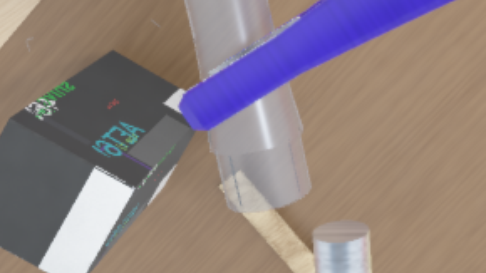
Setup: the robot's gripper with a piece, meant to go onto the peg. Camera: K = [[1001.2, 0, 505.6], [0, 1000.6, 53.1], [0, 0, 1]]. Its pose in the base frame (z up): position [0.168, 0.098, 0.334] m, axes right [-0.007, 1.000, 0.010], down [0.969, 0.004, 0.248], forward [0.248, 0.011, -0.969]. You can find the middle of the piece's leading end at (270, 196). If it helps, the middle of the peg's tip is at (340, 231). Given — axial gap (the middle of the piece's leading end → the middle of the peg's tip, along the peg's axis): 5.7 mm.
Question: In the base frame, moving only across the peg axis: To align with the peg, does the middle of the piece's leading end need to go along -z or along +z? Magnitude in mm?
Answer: 0.9 mm +z

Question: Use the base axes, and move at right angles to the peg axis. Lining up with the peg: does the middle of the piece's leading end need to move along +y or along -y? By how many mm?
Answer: 10.9 mm +y

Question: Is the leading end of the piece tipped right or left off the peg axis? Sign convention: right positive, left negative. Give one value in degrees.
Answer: 7

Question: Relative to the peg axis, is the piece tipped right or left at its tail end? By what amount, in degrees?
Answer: 7° left

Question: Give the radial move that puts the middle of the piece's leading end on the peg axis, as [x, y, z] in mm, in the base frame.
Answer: [-0.3, 10.9, 0.9]

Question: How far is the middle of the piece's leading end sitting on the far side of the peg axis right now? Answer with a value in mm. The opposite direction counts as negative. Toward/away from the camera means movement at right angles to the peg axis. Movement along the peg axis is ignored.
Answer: 3.2

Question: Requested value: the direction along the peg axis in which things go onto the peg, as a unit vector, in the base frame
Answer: [1.00, 0.03, 0.02]

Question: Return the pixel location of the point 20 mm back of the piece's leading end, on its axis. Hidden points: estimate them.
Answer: (243, 74)

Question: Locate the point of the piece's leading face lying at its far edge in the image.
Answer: (270, 183)

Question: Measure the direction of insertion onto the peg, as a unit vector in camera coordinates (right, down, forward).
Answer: [0.02, 0.97, 0.23]

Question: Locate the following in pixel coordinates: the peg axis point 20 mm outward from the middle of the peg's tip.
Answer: (333, 109)

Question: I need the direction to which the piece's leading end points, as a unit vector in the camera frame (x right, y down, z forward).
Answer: [0.15, 0.96, 0.23]

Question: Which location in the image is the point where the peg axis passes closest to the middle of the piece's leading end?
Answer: (338, 197)

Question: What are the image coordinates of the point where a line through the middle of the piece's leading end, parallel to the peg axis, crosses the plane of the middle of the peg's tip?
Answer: (272, 230)
